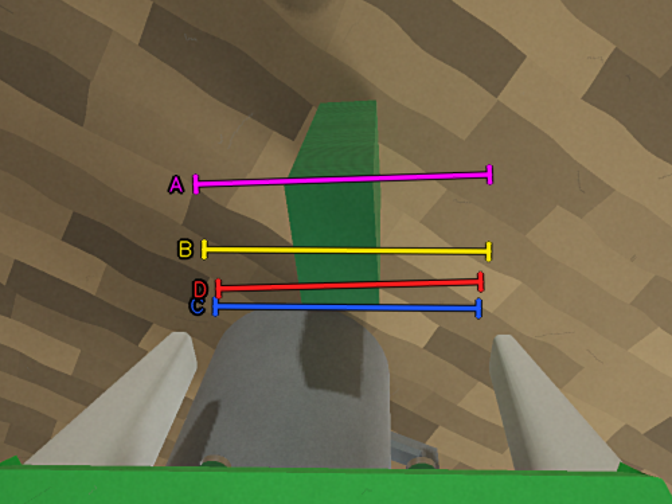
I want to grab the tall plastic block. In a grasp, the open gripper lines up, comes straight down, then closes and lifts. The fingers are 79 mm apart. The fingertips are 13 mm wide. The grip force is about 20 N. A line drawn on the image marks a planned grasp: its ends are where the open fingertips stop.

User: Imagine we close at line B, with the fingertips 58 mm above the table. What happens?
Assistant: It's held firmly, and lifts cleanly.
